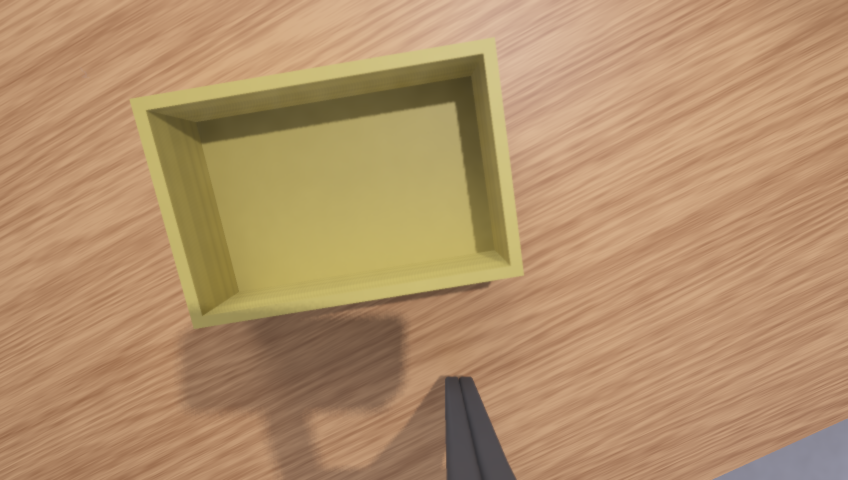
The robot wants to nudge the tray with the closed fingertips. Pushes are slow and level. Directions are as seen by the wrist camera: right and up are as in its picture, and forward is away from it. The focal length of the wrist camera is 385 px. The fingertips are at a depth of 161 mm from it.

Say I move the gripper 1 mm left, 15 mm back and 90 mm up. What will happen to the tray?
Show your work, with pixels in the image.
The push goes from (458, 385) to (458, 163).
In the image, it goes mostly up.
The center of mass is at (346, 189).
The push's line passes right of the center of mass.
Pushing up, right of the center of mass, turns it counterclockwise.
Answer: It slides, and turns counterclockwise by about 35° (seen from above).

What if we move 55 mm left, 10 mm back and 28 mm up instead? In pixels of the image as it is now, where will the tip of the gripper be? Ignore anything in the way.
(320, 324)

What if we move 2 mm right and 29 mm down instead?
(462, 455)

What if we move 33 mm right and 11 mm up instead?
(538, 358)
